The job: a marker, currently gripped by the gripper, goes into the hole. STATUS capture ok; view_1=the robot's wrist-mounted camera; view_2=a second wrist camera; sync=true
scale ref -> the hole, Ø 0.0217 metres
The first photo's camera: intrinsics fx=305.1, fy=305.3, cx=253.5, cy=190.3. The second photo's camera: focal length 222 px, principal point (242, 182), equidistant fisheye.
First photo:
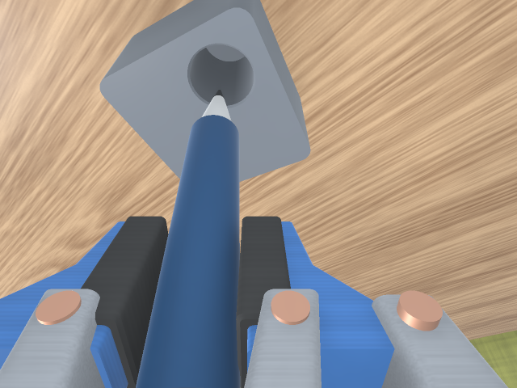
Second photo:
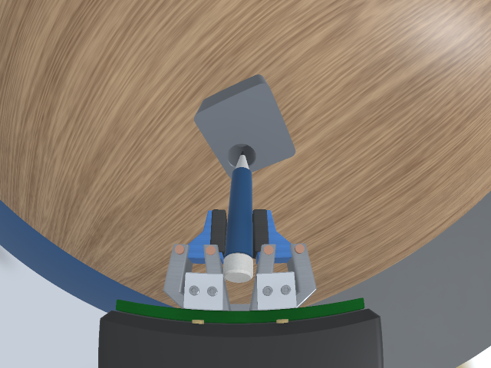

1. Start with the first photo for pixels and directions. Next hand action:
Tilt the marker's tail end 4 deg away from the camera, pivoting on its leading end. Shift the marker 4.8 mm towards the camera. Then guide it straight in.
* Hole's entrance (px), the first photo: (221, 78)
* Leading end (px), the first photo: (219, 91)
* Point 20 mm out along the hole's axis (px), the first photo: (216, 111)
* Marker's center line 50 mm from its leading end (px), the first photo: (209, 188)
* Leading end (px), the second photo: (242, 151)
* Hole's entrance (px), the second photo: (241, 156)
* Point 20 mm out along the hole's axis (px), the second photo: (241, 171)
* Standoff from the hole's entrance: 0.2 mm
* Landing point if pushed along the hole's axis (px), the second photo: (242, 151)
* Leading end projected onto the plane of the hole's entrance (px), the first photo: (219, 91)
